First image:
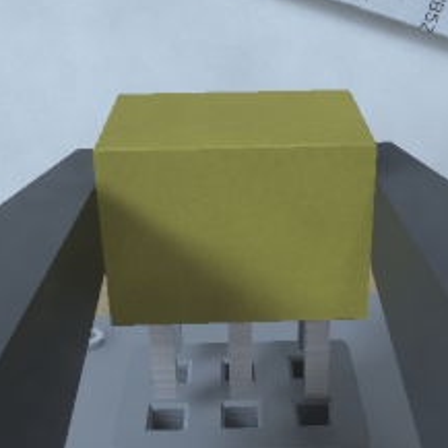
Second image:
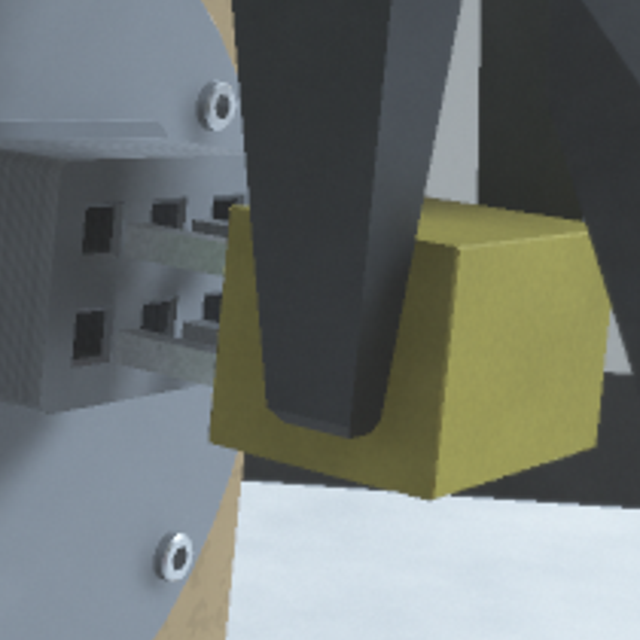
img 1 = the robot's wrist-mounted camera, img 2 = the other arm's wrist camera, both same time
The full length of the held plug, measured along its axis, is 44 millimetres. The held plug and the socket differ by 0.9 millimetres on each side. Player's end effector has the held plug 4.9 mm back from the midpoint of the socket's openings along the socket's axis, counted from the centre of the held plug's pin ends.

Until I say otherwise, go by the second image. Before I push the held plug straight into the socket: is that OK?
Yes. It's lined up and straight, so guide it straight in.
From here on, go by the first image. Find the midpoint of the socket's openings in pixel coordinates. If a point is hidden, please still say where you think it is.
(240, 390)
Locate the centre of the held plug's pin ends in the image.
(240, 366)
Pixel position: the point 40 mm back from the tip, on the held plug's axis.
(235, 143)
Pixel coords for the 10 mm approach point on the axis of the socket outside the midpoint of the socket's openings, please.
(239, 341)
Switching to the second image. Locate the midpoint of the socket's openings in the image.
(163, 276)
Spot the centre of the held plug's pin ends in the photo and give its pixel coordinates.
(195, 284)
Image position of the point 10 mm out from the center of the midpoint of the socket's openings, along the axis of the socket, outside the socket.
(231, 290)
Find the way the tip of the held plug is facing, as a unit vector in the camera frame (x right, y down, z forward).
[-0.82, -0.12, 0.56]
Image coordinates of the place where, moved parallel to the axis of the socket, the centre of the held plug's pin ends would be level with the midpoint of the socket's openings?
(162, 278)
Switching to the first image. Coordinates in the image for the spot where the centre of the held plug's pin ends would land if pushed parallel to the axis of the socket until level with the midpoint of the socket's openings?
(241, 389)
